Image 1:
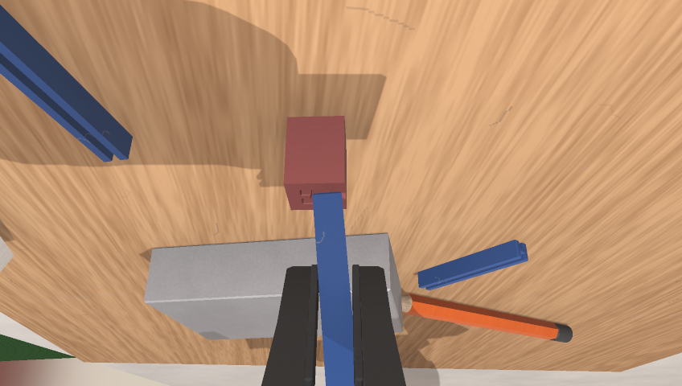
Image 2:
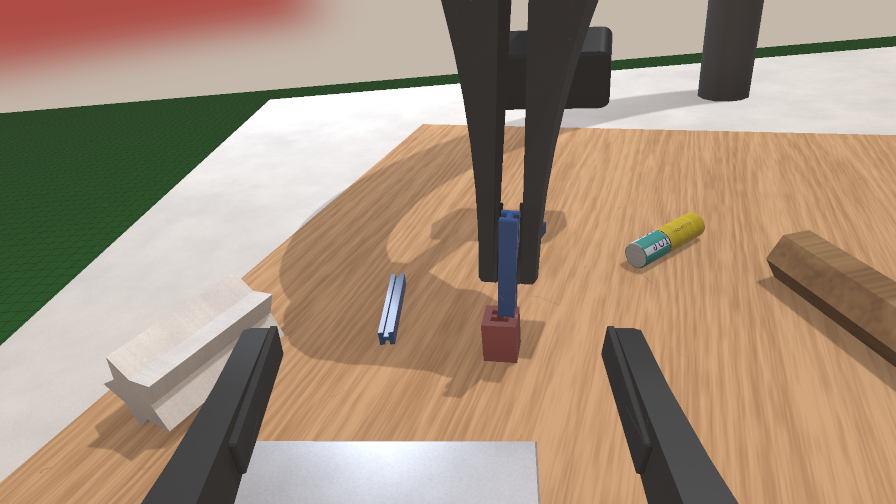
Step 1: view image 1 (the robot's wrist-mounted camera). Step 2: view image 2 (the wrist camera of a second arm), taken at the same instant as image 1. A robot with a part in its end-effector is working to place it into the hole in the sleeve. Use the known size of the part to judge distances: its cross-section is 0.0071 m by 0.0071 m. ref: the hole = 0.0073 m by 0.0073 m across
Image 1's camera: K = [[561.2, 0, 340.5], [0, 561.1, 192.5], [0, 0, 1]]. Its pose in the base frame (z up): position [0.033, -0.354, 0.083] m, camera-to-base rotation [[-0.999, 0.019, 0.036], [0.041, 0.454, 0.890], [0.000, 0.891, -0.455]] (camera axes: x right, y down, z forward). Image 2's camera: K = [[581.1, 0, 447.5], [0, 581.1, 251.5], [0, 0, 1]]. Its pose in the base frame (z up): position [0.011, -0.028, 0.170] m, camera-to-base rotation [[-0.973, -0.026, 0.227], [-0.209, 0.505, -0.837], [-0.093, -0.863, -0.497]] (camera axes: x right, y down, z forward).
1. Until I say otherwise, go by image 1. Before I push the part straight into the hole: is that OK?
No. Swing the part's rear end 5.1 deg left and 8.6 deg closer to the camera, pivoting on its tip. Twist it 2.3 deg counterclockwise, as seen from its rear end. Move the part 0.26 cm left and 0.22 cm farther from the camera. Then guide it straight in.
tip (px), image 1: [327, 196]
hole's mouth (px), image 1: [316, 197]
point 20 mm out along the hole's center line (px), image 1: [314, 272]
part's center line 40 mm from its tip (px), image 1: [340, 364]
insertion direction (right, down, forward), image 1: [0.00, -0.89, 0.45]
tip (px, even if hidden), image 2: [507, 311]
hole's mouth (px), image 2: [500, 315]
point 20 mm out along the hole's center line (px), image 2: [498, 276]
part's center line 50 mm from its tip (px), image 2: [509, 218]
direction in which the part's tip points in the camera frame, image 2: [0.05, 0.77, 0.64]
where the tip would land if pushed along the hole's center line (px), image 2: [507, 313]
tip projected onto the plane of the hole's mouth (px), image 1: [327, 193]

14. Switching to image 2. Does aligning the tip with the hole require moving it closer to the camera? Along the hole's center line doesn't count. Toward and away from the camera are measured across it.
yes

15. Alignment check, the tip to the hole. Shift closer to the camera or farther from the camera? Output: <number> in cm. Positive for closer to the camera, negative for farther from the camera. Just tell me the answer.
0.15
